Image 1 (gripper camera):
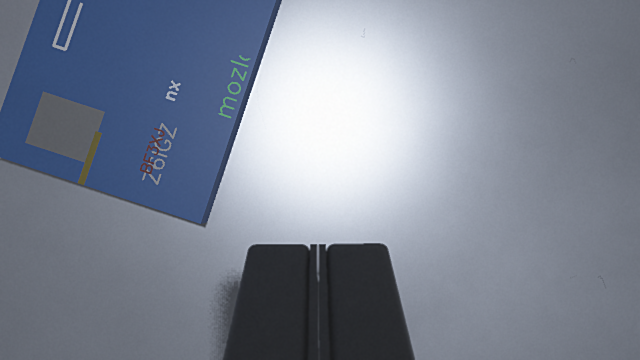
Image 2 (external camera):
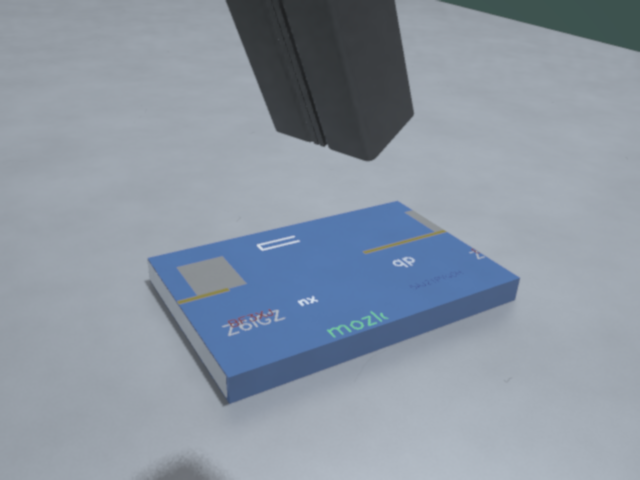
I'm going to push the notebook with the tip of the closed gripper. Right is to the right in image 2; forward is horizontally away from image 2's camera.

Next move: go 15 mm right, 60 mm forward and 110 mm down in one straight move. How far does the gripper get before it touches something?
About 115 mm
